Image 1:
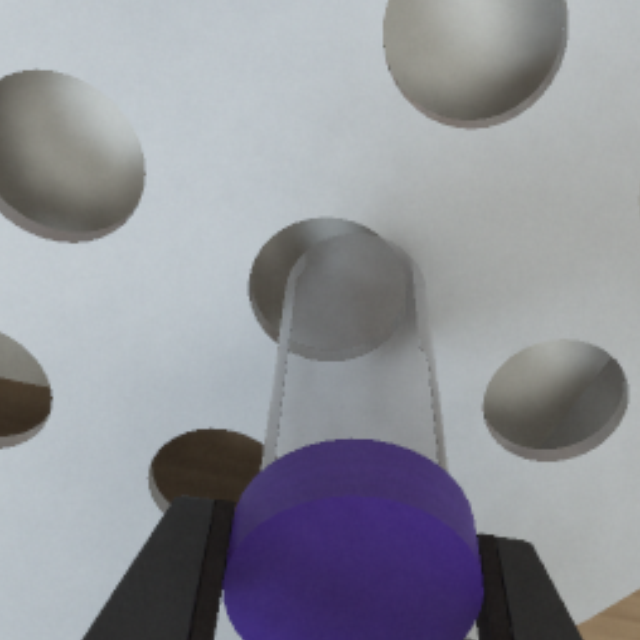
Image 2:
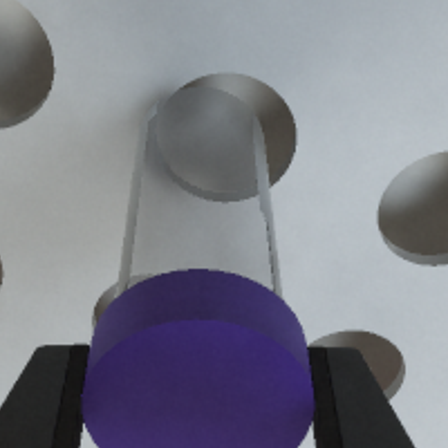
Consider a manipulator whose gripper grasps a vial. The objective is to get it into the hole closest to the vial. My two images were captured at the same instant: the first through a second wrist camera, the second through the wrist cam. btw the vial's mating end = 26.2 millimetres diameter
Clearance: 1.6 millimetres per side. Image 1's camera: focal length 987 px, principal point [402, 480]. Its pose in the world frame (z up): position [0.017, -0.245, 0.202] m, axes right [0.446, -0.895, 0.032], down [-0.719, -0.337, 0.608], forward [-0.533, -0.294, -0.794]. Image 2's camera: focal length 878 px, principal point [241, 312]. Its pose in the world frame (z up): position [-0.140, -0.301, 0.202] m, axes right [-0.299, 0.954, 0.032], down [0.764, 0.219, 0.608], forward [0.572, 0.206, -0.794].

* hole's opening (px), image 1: [328, 293]
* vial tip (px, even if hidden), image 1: [356, 297]
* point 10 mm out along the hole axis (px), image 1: [327, 318]
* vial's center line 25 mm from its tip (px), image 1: [356, 367]
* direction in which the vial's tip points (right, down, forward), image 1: [-0.03, -0.61, 0.79]
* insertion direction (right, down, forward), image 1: [-0.03, -0.61, 0.79]
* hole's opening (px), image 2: [226, 140]
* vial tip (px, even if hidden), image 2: [201, 144]
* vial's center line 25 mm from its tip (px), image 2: [200, 206]
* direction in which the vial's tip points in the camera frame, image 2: [-0.03, -0.61, 0.79]
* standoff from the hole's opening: 1.1 mm
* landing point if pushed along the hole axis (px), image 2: [201, 142]
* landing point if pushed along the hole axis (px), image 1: [356, 295]
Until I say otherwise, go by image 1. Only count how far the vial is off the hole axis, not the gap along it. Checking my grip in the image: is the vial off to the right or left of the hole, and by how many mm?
Right, 5.2 mm
